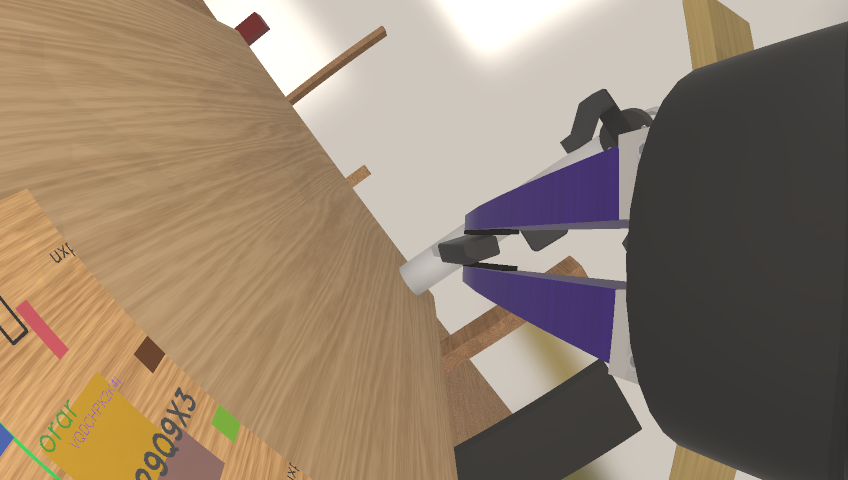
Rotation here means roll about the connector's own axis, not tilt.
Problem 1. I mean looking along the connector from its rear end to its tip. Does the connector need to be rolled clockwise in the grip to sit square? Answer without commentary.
Yes
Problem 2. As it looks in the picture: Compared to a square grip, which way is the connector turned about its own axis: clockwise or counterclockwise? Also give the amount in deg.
19° counterclockwise
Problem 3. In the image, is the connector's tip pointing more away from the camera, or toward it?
Away
